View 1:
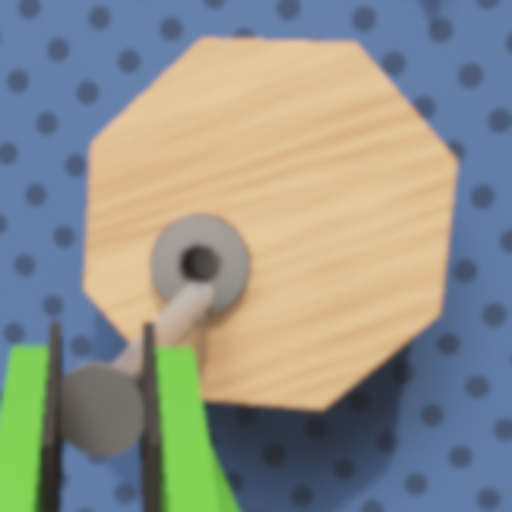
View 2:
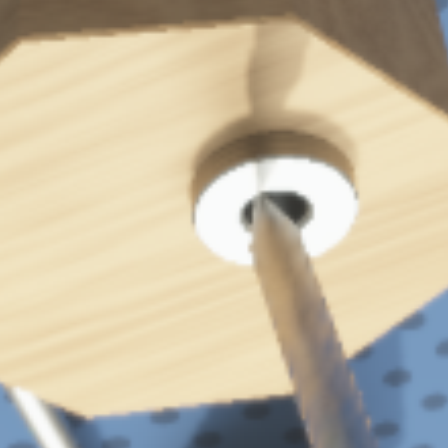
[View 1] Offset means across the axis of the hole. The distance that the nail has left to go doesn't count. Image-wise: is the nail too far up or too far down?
Too far down
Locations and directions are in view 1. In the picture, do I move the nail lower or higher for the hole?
Move it higher in the picture.
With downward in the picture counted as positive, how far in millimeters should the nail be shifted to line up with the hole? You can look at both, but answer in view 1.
-4 mm
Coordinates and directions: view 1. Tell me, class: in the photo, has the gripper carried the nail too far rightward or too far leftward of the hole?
It has carried it too far rightward.
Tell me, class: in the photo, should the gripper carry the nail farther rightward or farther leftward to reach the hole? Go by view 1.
It should carry it farther leftward.
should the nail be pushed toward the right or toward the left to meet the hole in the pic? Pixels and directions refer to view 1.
toward the left
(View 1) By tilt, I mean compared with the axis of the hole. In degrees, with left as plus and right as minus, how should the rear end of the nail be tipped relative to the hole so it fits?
-7°
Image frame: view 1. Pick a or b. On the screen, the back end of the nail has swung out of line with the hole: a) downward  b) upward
a
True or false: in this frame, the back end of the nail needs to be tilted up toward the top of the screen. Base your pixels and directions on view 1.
True
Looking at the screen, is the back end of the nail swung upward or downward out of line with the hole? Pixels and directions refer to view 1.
downward
